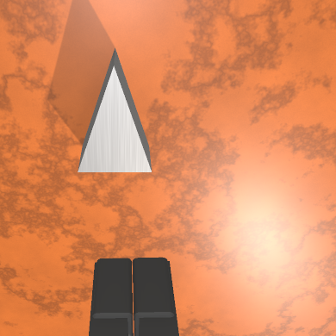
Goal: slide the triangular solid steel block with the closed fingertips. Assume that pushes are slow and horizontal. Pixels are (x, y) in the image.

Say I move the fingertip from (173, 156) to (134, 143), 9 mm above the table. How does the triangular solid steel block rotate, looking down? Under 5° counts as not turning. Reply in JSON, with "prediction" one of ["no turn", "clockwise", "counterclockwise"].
{"prediction": "clockwise"}
